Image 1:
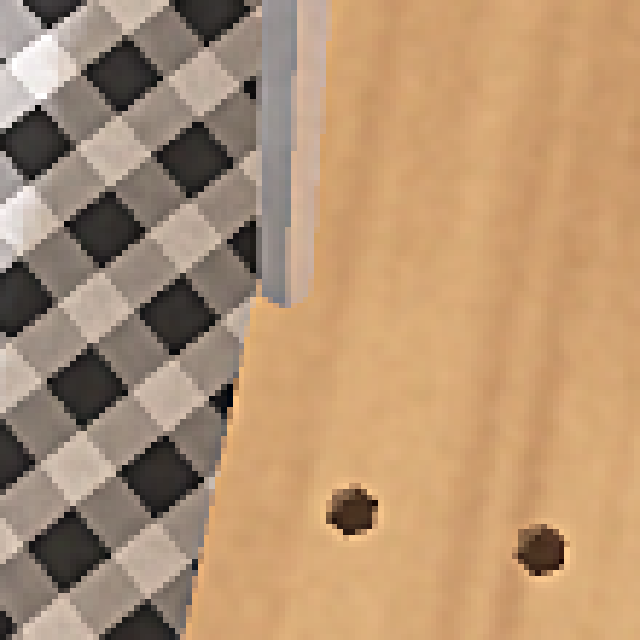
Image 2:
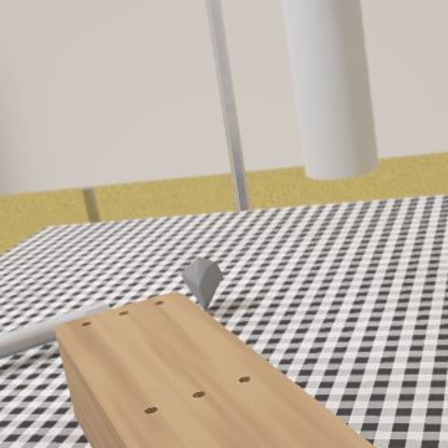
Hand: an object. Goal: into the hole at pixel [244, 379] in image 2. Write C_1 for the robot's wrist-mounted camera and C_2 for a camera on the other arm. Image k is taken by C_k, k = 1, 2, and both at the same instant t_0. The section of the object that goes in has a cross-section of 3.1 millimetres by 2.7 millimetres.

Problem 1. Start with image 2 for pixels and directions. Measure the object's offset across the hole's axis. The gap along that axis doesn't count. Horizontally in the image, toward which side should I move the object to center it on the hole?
The left.

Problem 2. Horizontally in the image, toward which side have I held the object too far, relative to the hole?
The right.

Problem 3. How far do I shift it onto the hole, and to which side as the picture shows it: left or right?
6.1 mm to the left
